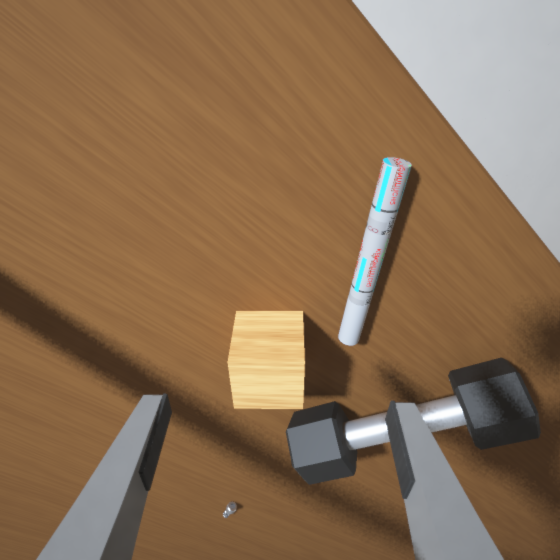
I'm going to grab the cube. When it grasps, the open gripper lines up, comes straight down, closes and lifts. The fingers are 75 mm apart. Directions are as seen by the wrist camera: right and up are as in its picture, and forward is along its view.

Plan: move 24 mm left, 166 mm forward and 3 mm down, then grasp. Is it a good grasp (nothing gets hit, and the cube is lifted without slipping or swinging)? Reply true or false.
false

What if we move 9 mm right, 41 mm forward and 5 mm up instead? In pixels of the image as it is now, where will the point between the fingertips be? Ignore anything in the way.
(298, 363)

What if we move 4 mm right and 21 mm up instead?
(291, 344)

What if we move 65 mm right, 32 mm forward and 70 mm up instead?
(431, 217)

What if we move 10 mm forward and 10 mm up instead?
(278, 370)

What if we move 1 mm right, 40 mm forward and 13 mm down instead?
(280, 406)

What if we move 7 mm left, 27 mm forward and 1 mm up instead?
(261, 381)

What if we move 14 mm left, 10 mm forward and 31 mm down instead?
(240, 481)
